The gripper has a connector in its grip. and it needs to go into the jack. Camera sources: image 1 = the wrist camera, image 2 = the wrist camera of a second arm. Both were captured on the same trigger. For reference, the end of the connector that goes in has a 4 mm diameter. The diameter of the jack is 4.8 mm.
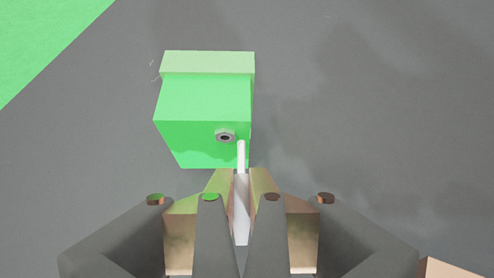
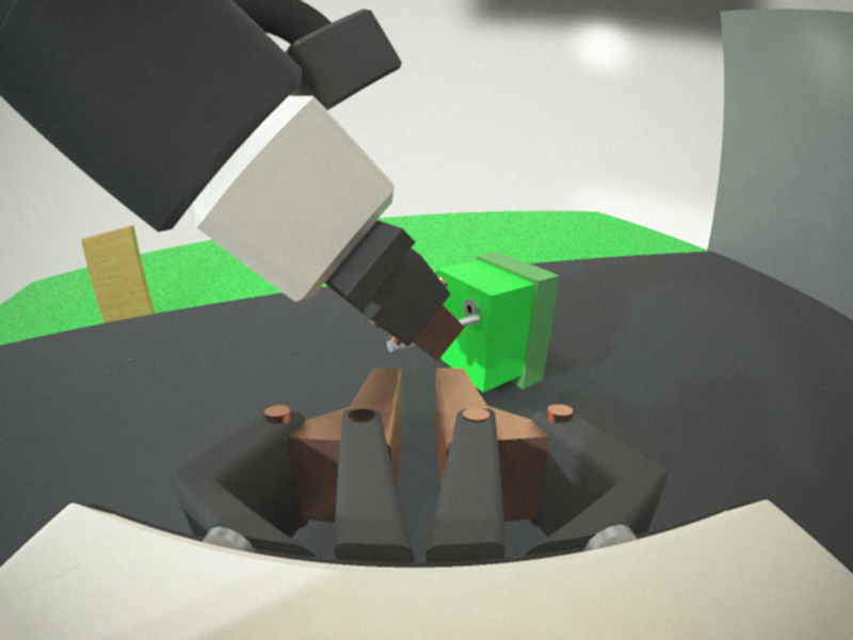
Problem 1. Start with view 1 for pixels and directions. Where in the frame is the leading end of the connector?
(241, 141)

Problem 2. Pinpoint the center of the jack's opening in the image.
(225, 137)

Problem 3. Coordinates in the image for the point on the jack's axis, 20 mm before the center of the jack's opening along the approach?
(222, 176)

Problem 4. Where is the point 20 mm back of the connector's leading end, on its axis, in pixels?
(241, 180)

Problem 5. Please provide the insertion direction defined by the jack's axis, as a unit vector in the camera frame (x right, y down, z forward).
[0.00, -0.86, 0.51]

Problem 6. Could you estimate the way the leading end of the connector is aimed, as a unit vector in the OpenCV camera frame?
[-0.01, -0.86, 0.50]

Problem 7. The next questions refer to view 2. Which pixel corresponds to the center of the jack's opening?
(469, 309)

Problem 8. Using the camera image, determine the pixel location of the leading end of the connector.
(478, 318)

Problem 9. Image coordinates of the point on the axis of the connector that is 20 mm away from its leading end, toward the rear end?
(442, 329)

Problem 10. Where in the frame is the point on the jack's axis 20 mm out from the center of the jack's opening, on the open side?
(434, 319)

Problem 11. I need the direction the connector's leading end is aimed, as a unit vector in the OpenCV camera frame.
[0.84, -0.25, 0.47]

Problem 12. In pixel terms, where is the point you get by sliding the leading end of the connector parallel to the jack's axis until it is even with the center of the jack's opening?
(480, 317)

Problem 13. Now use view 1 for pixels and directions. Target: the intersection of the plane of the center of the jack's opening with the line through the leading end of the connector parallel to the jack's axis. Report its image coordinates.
(241, 139)

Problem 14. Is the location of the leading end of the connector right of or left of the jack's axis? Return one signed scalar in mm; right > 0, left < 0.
+8

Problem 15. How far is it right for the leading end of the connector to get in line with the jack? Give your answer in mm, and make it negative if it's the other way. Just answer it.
-8

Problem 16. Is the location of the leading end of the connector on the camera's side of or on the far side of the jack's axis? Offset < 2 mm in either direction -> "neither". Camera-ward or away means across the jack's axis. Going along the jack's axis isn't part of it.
neither

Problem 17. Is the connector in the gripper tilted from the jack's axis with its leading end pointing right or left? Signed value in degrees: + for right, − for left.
-1

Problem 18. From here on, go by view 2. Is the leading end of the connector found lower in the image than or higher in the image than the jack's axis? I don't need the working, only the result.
Lower

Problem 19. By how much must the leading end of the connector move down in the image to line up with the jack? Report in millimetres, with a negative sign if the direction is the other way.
-5

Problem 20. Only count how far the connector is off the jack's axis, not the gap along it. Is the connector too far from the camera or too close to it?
Too close to the camera, by 6 mm.

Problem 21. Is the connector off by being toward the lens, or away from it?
Toward the lens, 6 mm.
